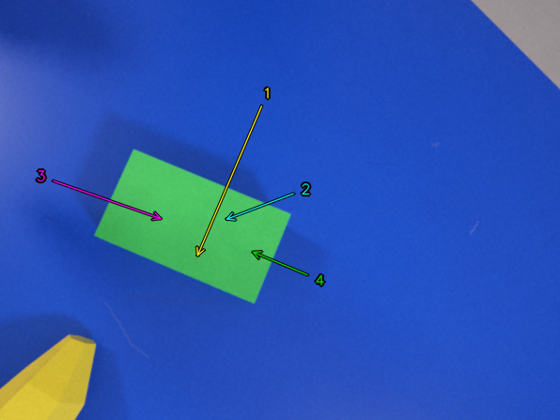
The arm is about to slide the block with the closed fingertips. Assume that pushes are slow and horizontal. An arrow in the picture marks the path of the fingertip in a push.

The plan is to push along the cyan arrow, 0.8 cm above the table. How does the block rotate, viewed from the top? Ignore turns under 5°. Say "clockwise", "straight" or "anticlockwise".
clockwise
